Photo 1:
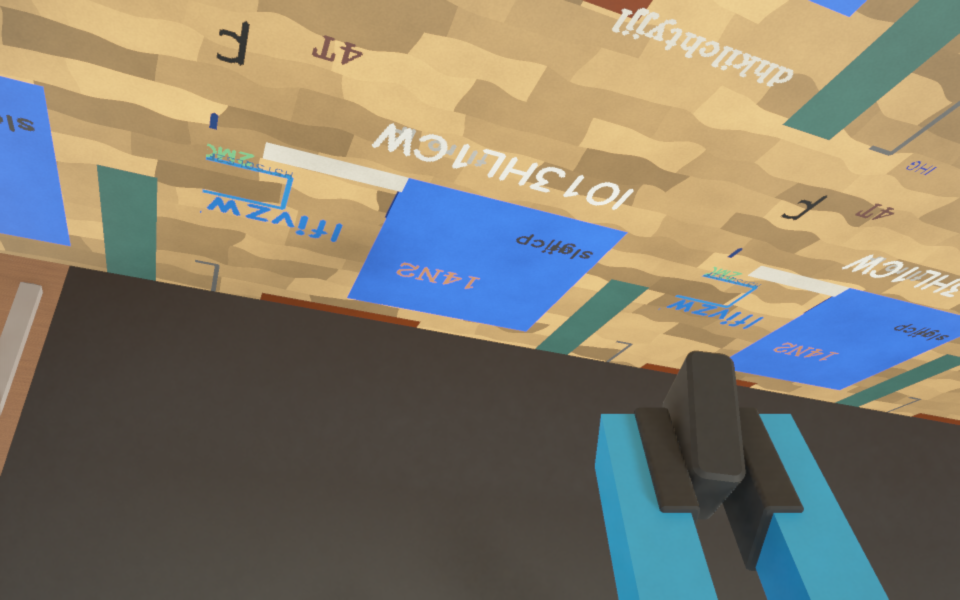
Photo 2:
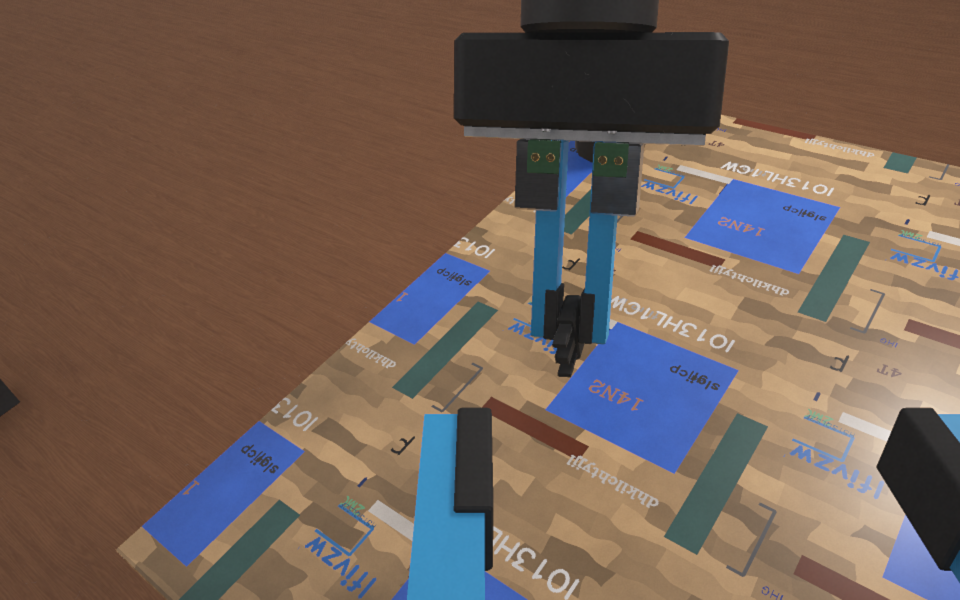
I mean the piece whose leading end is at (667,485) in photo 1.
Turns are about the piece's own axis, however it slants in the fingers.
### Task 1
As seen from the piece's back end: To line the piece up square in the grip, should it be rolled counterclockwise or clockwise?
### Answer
counterclockwise

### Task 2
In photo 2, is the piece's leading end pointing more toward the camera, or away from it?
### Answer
toward

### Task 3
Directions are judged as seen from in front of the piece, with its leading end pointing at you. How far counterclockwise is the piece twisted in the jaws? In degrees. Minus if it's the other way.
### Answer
7

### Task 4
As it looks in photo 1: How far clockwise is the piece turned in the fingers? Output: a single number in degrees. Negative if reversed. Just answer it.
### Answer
7

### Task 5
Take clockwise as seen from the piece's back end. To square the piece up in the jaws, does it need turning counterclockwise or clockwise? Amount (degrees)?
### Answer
7° counterclockwise
